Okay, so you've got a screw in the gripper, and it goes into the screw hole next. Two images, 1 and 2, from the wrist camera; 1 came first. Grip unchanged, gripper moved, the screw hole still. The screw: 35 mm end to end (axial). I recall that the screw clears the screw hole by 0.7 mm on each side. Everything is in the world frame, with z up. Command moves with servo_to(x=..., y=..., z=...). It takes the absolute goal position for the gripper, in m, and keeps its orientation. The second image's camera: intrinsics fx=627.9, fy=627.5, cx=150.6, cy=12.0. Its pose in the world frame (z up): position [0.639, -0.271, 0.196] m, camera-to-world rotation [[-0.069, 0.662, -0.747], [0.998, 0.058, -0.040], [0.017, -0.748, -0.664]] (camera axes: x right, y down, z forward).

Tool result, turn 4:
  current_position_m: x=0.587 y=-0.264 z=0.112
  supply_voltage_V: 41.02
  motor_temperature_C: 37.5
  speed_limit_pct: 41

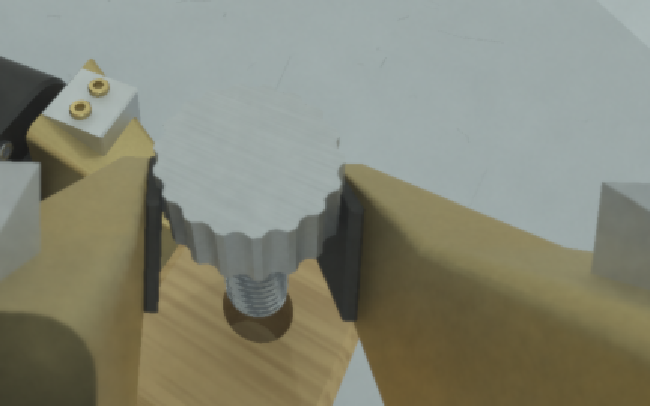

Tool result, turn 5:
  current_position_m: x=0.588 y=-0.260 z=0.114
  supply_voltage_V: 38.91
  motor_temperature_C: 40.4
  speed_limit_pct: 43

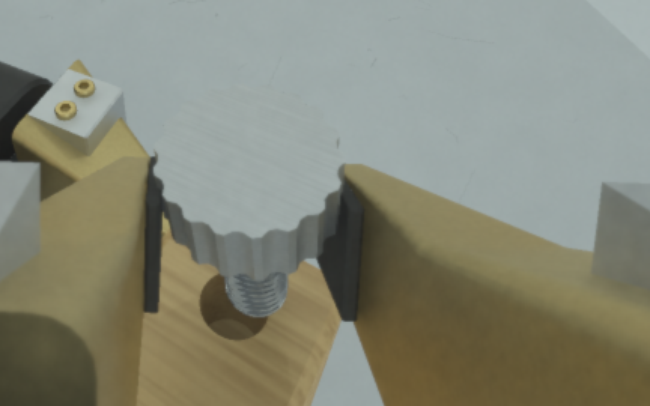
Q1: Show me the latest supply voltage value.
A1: 38.91 V

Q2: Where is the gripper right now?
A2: x=0.588 y=-0.260 z=0.114

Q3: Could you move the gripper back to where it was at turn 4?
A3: servo_to(x=0.587, y=-0.264, z=0.112)

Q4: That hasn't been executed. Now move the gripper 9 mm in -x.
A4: servo_to(x=0.579, y=-0.260, z=0.114)
